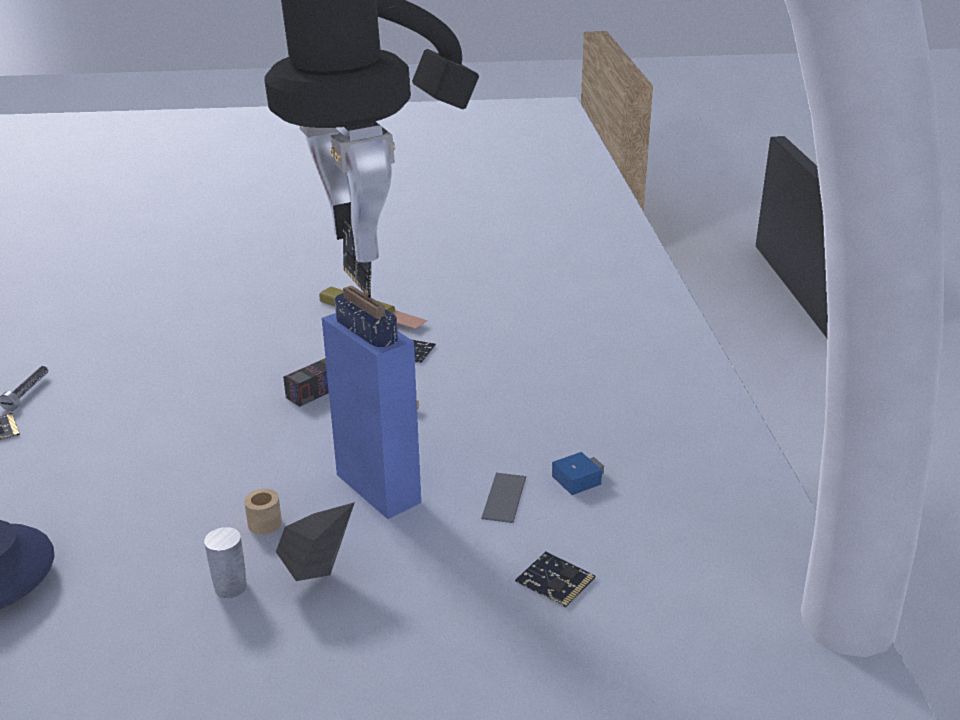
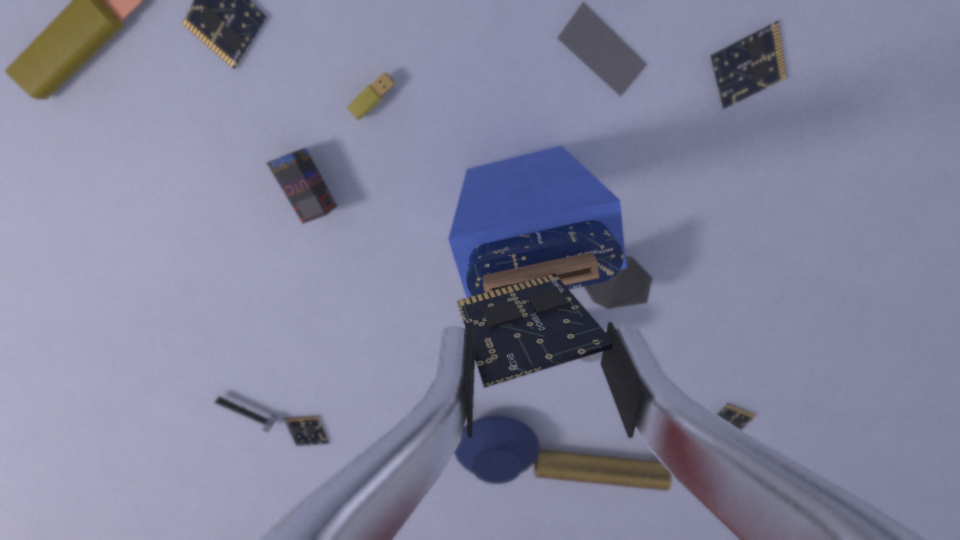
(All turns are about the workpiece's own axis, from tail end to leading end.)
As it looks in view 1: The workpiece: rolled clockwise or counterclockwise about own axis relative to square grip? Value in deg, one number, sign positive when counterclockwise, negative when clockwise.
10
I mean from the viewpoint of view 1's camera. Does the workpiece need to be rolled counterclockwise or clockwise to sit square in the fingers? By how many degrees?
10° clockwise
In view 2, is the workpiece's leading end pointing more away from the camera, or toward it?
Away
